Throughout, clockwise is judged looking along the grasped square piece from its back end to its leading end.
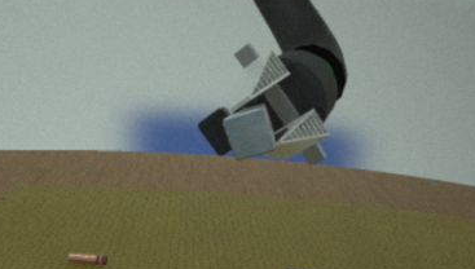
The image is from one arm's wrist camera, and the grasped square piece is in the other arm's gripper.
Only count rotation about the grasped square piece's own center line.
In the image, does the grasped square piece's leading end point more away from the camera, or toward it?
toward
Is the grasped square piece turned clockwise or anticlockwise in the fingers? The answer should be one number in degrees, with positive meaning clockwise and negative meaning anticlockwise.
-17.2
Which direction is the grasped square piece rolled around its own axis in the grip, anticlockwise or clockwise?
anticlockwise
